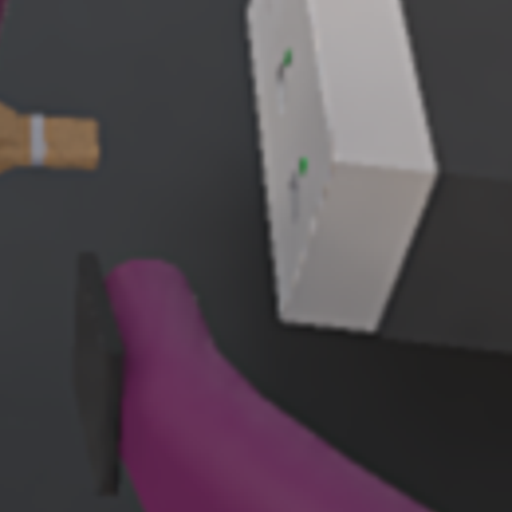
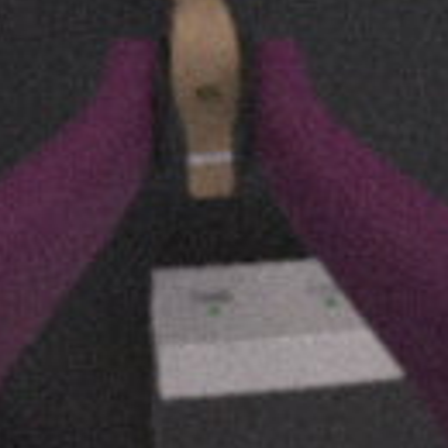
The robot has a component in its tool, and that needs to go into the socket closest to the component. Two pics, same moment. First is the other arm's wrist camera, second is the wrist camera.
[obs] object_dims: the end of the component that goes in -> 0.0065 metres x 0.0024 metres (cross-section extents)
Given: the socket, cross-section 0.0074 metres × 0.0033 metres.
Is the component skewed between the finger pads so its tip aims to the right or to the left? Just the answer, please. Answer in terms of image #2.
right
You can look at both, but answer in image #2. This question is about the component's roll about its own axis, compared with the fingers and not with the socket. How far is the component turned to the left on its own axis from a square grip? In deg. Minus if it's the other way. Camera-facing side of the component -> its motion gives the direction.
-4.8
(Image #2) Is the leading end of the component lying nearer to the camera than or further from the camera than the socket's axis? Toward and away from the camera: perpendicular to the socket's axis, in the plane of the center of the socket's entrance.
nearer
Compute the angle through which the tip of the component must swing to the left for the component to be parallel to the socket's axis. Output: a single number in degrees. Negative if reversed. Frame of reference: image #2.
+3.3
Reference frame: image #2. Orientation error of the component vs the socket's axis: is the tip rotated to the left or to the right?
right
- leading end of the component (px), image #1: (95, 144)
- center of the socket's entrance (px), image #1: (294, 197)
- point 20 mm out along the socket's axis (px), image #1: (114, 176)
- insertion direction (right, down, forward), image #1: [0.99, 0.11, 0.01]
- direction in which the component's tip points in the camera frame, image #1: [1.00, 0.06, 0.03]
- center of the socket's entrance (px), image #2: (210, 297)
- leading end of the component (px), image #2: (211, 192)
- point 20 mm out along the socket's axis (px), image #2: (211, 194)
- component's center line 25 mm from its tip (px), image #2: (202, 37)
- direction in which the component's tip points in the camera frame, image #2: [0.06, 0.94, 0.34]
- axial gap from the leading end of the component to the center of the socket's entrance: 22.8 mm
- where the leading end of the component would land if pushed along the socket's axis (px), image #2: (211, 313)
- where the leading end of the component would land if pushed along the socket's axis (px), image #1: (305, 168)
